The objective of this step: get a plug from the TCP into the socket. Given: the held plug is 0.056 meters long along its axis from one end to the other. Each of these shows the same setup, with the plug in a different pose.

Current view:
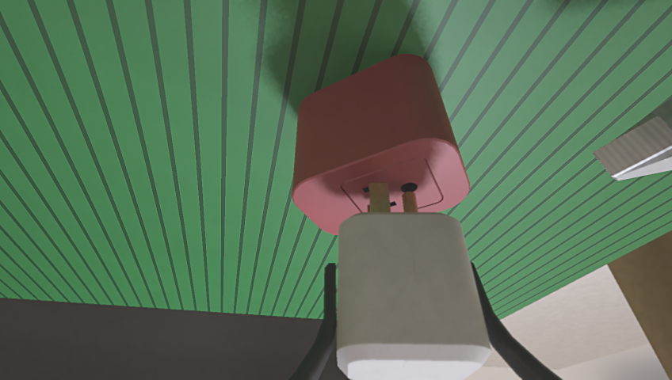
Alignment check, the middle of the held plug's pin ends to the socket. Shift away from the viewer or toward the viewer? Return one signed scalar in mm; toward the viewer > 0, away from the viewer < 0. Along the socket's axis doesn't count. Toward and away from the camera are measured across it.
-2.4

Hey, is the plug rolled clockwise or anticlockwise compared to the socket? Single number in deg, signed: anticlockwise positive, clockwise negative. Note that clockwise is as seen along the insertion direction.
-26
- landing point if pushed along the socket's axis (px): (390, 189)
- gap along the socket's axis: 2.5 mm

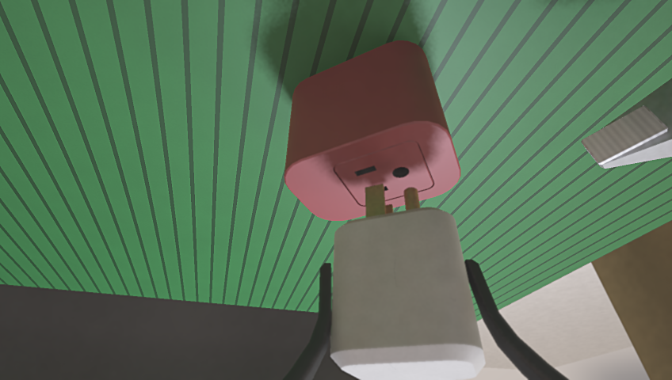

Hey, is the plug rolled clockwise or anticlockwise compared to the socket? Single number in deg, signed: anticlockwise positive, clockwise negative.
-5
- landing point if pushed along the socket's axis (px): (391, 176)
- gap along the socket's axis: 7.6 mm

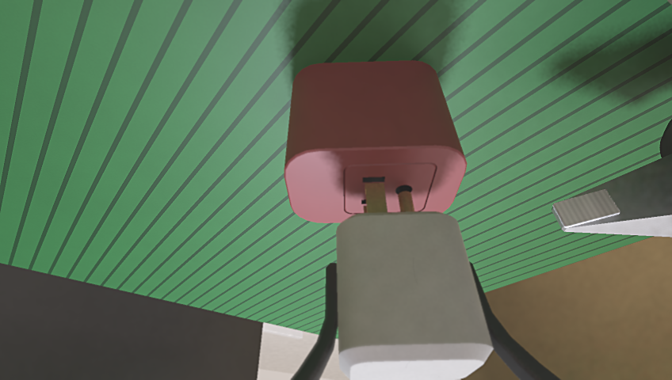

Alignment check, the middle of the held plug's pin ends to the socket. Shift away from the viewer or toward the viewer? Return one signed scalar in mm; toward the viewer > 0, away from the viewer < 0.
0.0

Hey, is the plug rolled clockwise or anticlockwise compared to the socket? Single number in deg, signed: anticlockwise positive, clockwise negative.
0
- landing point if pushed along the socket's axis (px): (387, 190)
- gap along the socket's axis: 1.8 mm

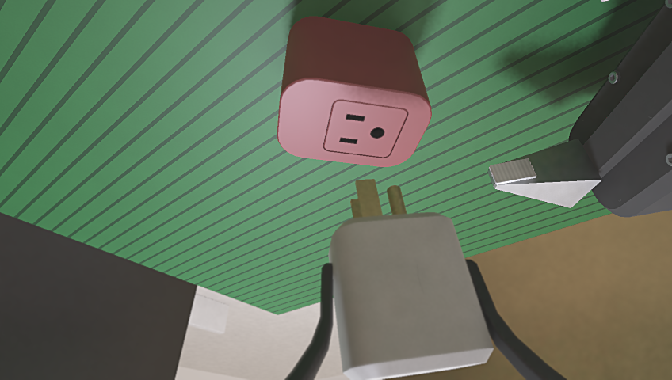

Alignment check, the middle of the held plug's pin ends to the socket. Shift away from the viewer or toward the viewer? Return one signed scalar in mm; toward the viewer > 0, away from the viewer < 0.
-4.8

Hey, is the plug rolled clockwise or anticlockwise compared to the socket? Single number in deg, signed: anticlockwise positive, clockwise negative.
6
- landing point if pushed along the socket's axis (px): (368, 121)
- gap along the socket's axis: 35.0 mm

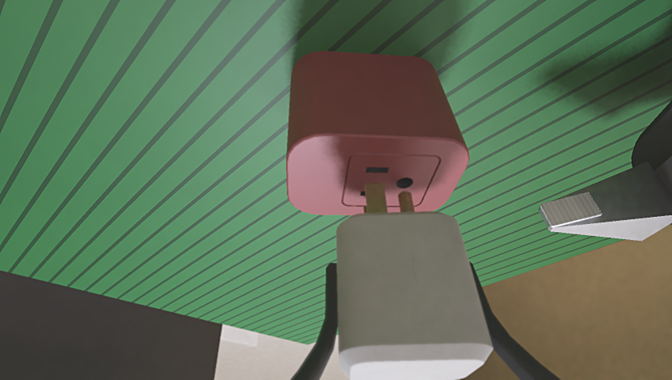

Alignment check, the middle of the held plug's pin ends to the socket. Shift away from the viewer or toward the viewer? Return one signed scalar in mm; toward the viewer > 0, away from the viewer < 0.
2.5

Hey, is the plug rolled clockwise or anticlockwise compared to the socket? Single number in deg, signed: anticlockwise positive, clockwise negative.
7
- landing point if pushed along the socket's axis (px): (386, 187)
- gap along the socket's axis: 3.2 mm
